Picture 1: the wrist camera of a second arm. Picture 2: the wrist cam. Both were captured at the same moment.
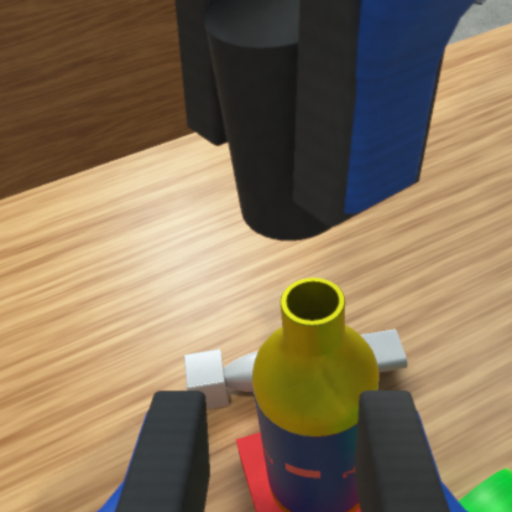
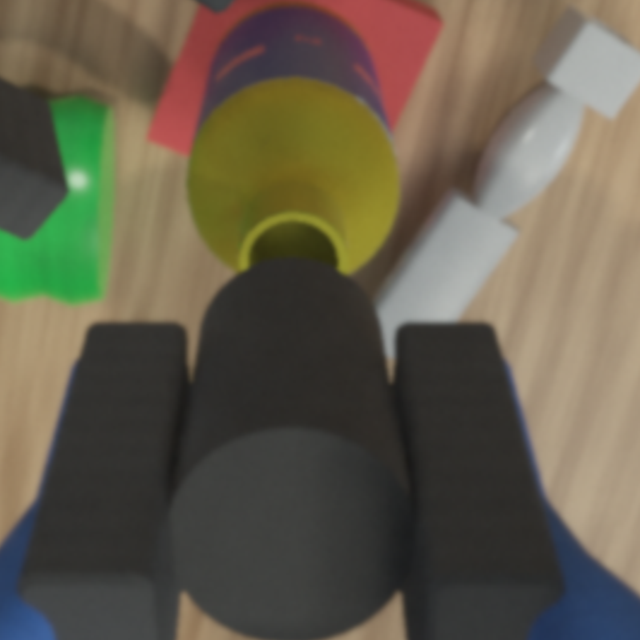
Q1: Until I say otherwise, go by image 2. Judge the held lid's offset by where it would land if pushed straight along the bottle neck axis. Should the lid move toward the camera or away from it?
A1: away
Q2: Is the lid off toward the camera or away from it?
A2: toward
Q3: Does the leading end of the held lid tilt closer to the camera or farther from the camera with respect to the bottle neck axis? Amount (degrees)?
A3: 3 degrees farther
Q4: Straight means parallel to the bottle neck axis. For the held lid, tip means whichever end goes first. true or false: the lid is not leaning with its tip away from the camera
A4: false
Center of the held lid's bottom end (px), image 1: (293, 204)
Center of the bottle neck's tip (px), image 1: (312, 300)
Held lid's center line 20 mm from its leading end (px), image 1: (281, 88)
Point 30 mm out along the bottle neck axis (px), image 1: (307, 167)
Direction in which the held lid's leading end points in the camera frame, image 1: [0.09, 0.63, 0.77]
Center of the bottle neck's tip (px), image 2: (293, 262)
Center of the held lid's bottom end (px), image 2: (290, 342)
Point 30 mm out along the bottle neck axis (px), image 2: (293, 405)
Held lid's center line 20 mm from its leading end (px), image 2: (291, 459)
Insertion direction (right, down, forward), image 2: [0.00, -0.34, 0.94]
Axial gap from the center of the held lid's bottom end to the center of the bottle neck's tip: 25 mm
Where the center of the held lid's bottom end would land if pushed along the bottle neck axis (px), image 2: (291, 234)
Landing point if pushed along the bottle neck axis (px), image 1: (299, 310)
